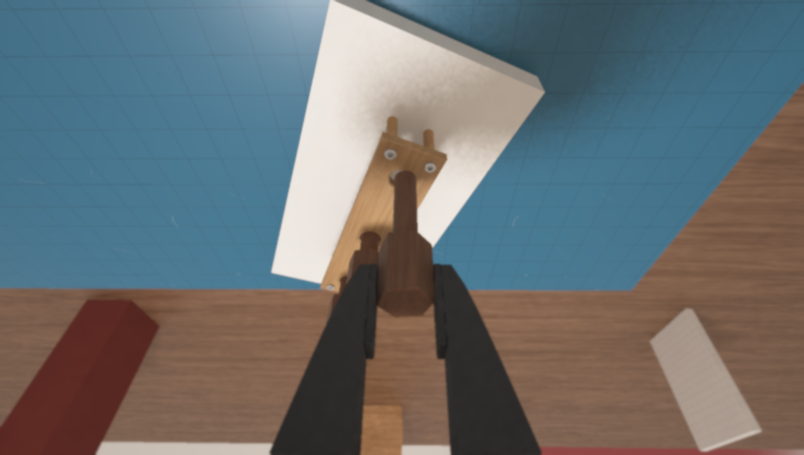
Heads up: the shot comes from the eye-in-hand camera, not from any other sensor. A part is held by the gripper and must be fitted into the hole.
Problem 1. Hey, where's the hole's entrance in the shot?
(400, 179)

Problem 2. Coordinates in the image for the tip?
(405, 179)

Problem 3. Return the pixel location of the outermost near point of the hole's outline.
(400, 170)

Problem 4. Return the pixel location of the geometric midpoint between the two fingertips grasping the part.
(405, 271)

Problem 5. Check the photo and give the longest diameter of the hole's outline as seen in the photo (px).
22

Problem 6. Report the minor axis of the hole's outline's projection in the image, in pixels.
17

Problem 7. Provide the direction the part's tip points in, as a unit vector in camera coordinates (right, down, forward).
[0.00, -0.73, 0.68]

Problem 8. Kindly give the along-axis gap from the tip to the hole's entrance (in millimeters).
1.8

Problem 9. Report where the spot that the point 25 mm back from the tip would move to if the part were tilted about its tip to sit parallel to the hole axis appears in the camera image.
(404, 221)

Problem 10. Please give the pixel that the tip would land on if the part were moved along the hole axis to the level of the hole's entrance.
(405, 176)

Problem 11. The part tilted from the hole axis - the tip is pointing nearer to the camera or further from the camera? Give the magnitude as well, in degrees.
1 deg further

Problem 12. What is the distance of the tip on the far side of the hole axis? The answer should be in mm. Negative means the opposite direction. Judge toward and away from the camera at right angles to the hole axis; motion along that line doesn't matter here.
-1.9

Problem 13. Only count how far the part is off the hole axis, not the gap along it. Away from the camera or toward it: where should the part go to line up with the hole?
Away from it
